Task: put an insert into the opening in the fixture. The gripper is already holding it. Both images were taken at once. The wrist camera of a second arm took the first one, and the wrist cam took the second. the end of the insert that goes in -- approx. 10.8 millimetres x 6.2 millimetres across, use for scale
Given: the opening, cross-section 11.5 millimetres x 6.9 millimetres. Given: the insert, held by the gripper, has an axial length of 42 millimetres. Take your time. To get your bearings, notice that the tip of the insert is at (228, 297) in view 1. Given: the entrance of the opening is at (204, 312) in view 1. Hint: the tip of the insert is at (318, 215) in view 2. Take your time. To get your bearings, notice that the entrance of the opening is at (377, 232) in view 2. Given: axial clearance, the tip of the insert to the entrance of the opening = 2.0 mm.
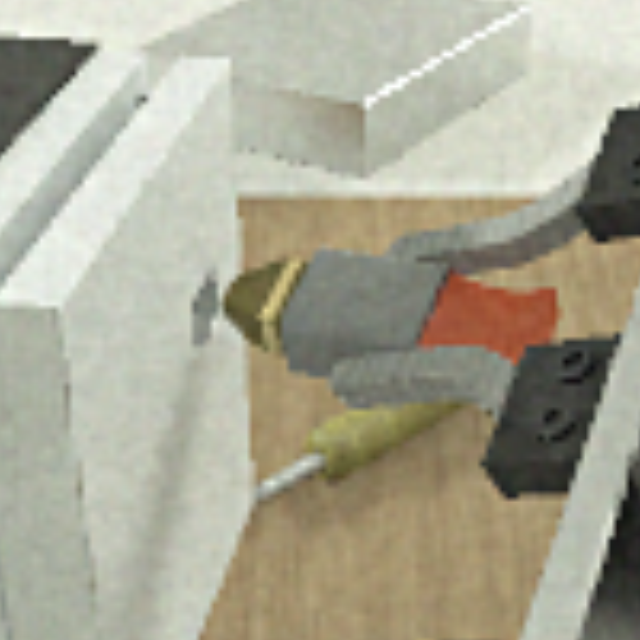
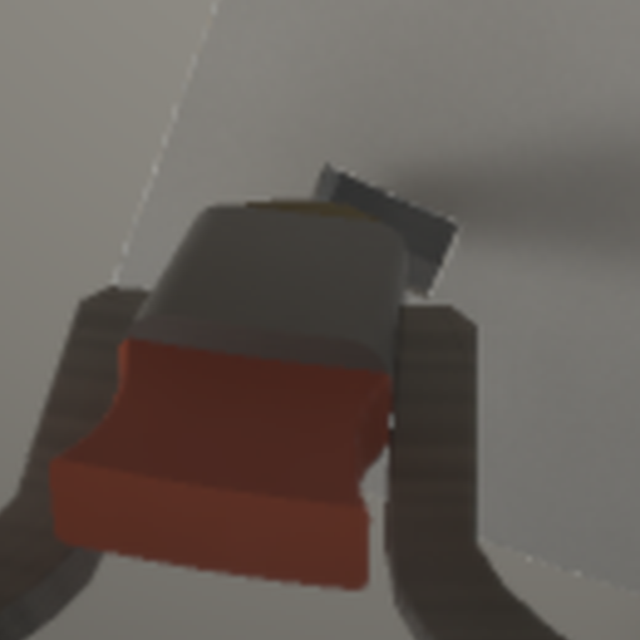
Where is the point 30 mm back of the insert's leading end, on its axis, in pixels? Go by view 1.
(449, 333)
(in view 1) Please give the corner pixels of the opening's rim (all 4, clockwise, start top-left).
(214, 267), (217, 316), (195, 358), (191, 307)
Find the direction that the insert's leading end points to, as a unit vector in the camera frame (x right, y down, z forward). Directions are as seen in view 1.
[-0.94, -0.21, 0.28]
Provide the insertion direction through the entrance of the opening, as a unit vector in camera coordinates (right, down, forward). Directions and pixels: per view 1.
[-0.99, -0.10, 0.12]
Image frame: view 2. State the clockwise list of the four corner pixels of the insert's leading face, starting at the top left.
(291, 198), (346, 204), (345, 232), (290, 226)
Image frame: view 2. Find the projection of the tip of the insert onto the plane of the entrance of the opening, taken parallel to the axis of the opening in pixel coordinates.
(325, 208)
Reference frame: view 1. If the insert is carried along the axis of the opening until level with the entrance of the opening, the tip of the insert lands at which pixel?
(213, 296)
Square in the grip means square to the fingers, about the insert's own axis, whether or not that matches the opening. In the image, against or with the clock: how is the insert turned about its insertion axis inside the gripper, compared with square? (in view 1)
with the clock
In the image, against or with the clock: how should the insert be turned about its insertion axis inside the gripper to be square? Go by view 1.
against the clock
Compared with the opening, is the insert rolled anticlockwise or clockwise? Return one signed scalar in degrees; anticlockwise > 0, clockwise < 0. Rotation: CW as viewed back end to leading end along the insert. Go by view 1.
17.3
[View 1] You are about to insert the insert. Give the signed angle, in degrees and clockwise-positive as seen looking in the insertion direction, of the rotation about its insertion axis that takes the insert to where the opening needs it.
+17.3°
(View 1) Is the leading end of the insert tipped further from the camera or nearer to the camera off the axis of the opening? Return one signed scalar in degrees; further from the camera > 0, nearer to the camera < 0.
10.5
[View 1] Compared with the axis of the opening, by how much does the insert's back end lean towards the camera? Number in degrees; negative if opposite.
10.5
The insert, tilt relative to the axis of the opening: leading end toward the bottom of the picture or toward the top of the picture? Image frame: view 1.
up
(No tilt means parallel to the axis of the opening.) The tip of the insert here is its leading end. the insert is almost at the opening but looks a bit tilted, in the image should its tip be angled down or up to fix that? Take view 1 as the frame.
its tip should be angled down.
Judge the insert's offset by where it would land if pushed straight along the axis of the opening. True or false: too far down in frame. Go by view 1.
False
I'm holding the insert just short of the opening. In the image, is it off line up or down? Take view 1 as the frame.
up
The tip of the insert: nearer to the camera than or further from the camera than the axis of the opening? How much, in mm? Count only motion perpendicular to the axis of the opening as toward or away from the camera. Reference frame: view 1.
further, 4.2 mm
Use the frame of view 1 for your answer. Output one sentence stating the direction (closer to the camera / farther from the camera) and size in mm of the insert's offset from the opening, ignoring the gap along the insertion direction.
The insert is 4.2 mm farther from the camera.
